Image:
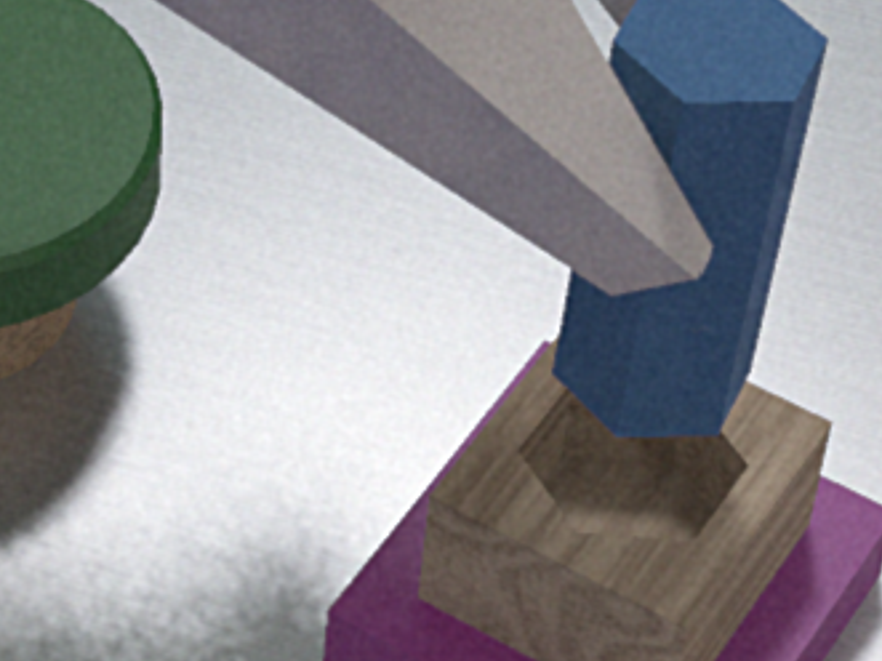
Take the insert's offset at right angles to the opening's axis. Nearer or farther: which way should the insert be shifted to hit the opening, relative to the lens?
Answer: Nearer

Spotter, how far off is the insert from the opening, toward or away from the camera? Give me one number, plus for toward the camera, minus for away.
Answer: -0.8 mm

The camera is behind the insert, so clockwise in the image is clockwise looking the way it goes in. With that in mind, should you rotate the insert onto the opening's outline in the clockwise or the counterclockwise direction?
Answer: Rotate it in the clockwise direction.

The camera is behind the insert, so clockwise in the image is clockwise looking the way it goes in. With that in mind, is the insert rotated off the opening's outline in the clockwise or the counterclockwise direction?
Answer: It's rotated off in the counterclockwise direction.

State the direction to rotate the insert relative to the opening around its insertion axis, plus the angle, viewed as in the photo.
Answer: clockwise, 7.6°

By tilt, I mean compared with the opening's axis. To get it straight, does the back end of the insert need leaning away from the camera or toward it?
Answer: Toward the camera
